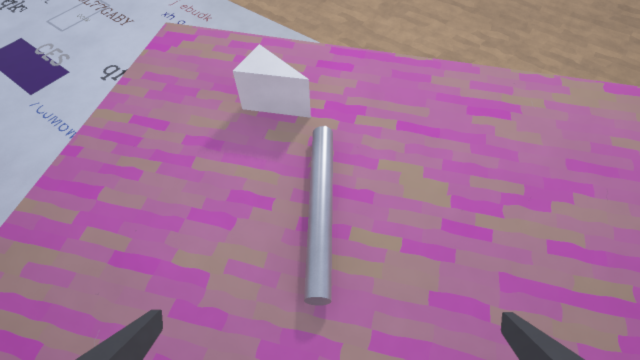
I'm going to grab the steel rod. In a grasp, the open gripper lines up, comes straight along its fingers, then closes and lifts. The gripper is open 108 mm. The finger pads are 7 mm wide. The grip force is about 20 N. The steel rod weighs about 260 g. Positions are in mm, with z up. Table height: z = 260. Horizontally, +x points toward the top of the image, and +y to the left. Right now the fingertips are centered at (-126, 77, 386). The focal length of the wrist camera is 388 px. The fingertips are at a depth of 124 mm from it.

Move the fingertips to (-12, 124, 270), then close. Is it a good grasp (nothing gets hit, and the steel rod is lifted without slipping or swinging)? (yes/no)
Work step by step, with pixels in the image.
Open fingertips: (190, 204) and (336, 204)
Their height above the table: 10 mm
Way in: clear.
The fingers overlap it by 14 mm from their tips.
Width at the pads: 17 mm
Once gripped, the pads press on it about 5° from head-on.
Weight: about 260 g
Center of mass: (320, 205)
The pads can hold that.
Answer: yes

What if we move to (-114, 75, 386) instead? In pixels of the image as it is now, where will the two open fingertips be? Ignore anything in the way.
(174, 282) and (495, 284)

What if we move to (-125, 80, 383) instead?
(156, 316) and (485, 318)

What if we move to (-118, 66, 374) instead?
(209, 303) and (514, 305)
